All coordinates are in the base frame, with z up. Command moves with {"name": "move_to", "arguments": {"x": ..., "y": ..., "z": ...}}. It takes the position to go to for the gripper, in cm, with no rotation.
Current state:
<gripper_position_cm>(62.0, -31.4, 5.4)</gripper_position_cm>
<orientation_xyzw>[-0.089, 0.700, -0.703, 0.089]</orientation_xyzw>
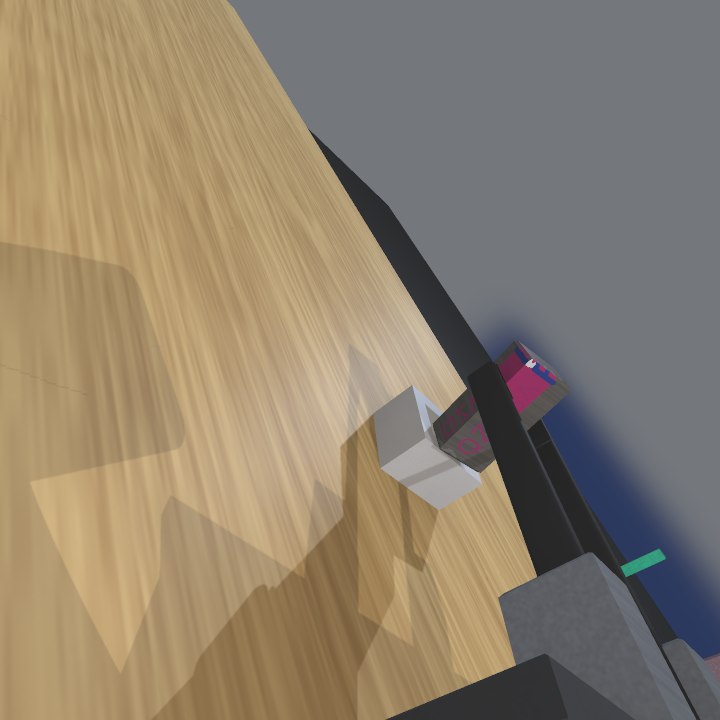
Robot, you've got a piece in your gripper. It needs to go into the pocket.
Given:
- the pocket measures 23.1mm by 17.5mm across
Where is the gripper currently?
(62.0, -31.4, 5.4)
